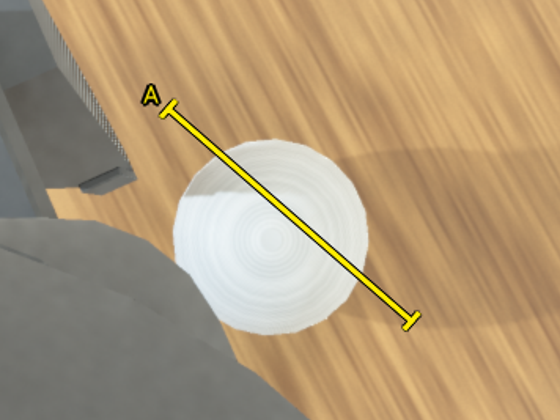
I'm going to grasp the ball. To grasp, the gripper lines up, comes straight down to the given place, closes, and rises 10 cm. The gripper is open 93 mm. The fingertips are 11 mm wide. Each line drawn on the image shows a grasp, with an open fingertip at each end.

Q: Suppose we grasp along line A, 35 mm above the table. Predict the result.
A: It's held firmly, and lifts cleanly.
